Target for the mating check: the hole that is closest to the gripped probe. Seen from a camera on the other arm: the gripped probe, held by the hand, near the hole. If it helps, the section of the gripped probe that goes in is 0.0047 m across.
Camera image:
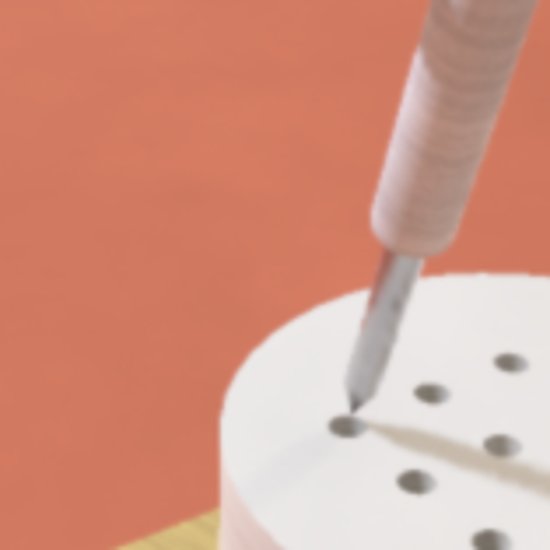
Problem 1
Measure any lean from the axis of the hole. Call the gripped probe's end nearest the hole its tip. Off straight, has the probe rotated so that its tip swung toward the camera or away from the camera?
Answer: Away from the camera
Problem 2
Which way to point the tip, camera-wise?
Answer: Toward the camera.
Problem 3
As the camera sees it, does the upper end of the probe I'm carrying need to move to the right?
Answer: No
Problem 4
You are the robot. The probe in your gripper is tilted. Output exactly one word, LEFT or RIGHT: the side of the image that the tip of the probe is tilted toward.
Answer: LEFT
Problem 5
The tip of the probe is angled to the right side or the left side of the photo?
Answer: It is angled to the left side.
